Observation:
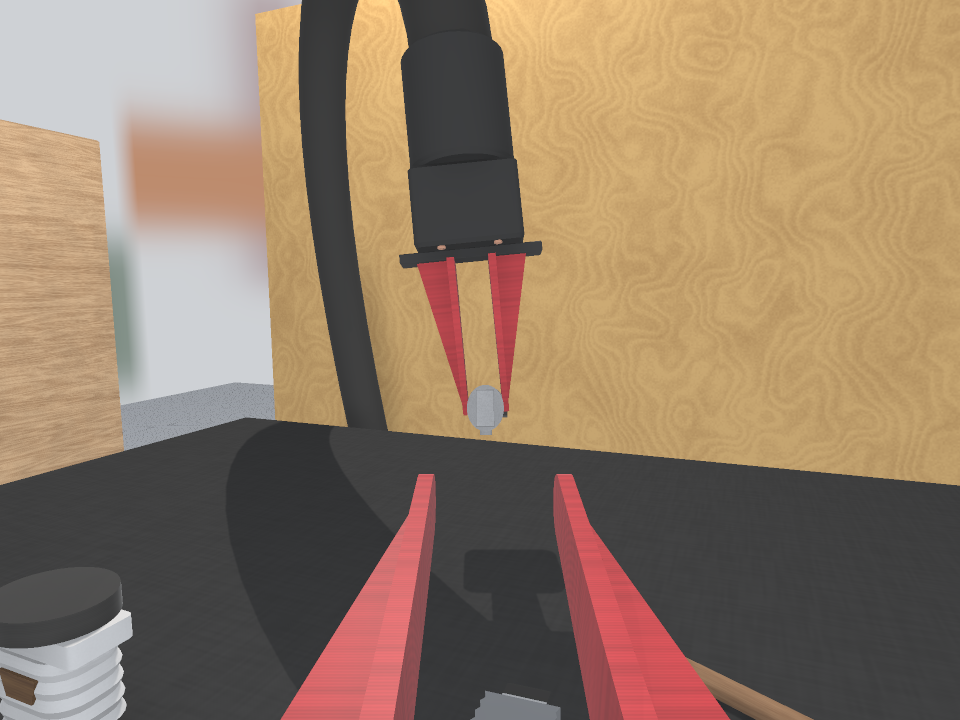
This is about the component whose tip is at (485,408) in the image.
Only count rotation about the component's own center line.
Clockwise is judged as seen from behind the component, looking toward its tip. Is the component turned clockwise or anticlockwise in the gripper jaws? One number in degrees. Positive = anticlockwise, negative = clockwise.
5

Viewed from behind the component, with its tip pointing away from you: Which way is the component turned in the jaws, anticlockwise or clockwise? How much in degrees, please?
Anticlockwise, 5°

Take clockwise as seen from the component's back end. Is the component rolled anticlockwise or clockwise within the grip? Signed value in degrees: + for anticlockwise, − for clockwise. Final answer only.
5
